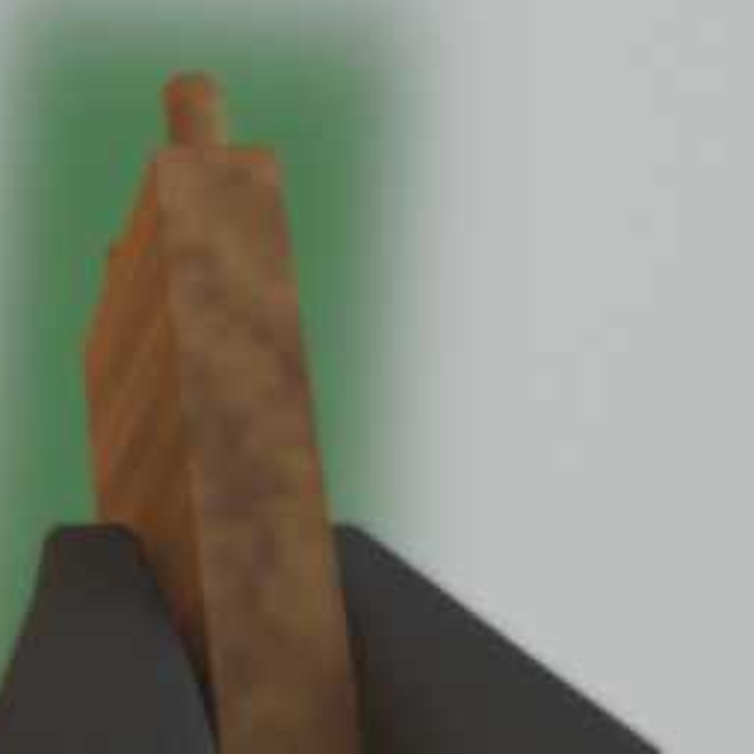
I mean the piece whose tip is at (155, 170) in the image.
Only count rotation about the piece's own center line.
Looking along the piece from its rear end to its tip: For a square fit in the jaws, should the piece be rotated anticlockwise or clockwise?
Anticlockwise
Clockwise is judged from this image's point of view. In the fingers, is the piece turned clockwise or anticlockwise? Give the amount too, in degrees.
2° clockwise
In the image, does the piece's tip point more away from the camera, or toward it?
Away
